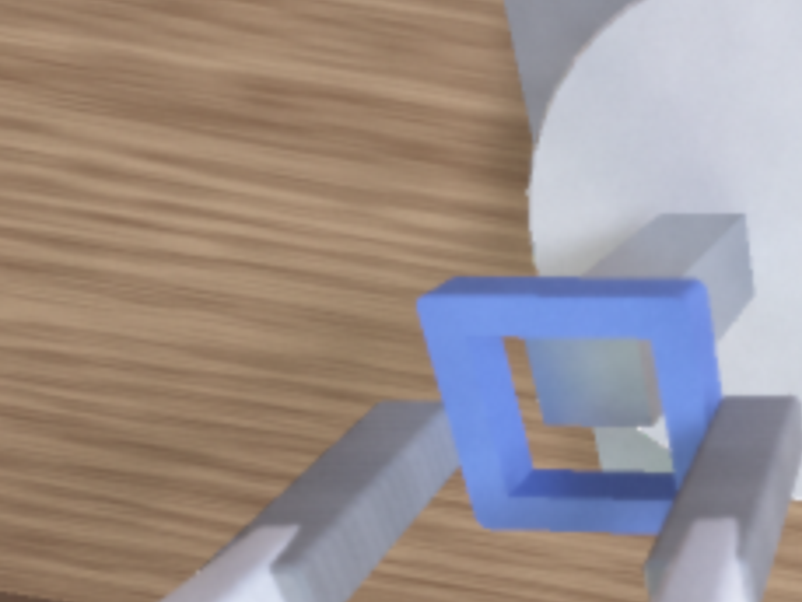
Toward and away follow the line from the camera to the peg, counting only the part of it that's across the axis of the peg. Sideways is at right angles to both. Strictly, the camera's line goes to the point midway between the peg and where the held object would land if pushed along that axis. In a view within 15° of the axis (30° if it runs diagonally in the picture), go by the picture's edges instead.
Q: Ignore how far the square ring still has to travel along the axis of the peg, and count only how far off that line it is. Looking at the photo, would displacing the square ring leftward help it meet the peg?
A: Yes

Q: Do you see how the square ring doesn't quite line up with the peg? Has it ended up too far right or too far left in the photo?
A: It's ended up too far right.

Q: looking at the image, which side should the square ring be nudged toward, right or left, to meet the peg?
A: left
